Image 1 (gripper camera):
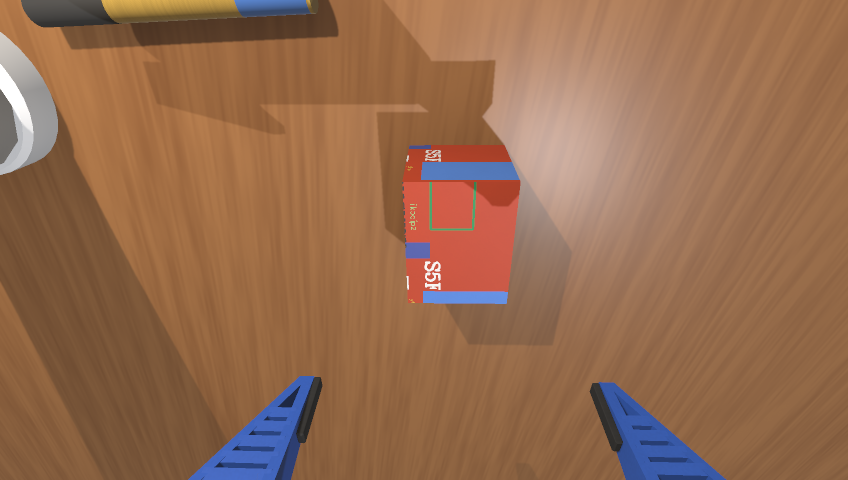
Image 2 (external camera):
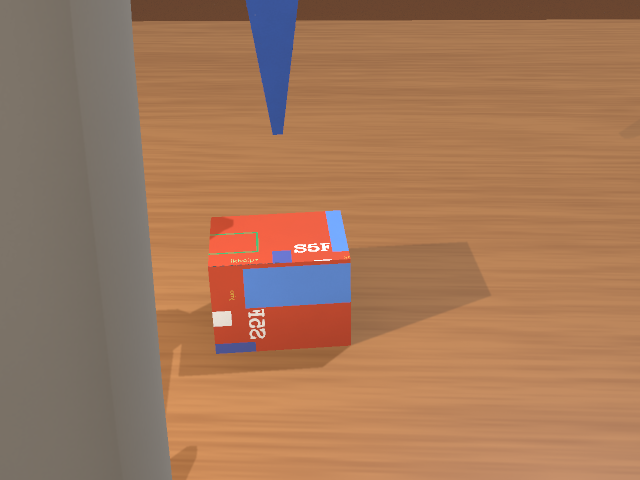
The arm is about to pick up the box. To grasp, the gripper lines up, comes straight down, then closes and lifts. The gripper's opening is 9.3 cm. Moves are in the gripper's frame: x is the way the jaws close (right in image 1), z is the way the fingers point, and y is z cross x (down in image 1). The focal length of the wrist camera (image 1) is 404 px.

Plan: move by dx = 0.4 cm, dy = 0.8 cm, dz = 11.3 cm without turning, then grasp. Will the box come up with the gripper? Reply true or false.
true

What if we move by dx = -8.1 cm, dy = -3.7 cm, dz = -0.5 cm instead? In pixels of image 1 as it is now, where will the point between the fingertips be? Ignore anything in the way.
(185, 307)

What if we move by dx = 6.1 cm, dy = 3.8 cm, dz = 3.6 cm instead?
(580, 377)
